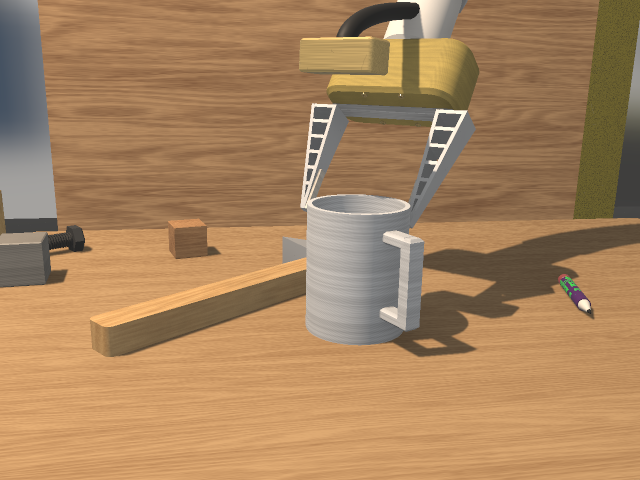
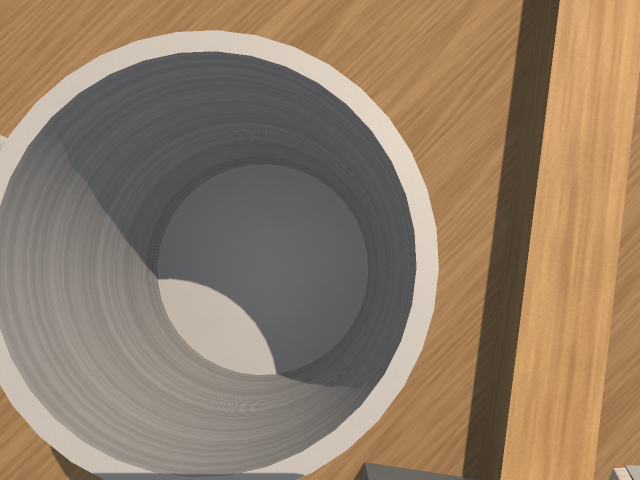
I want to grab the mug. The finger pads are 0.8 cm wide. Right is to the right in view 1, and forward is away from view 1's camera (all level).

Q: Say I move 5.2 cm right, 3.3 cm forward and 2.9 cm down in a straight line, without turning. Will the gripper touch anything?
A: No
